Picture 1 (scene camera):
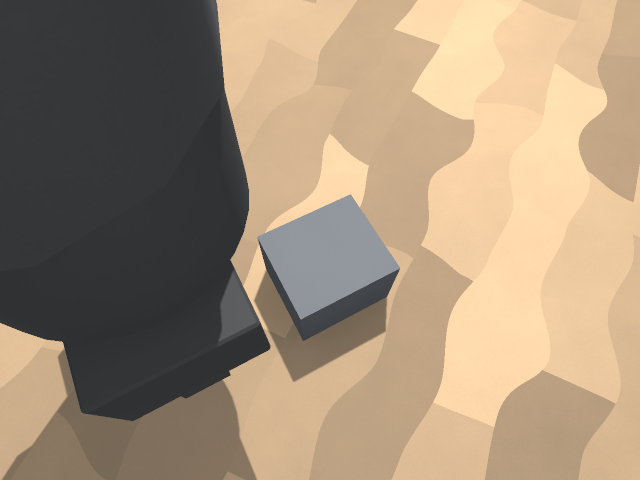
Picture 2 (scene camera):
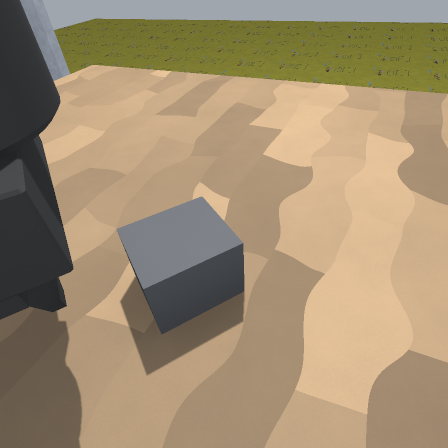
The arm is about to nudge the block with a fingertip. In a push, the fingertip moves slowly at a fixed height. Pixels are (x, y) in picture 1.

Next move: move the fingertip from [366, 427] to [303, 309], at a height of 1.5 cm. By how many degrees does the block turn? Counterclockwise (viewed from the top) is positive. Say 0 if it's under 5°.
-31
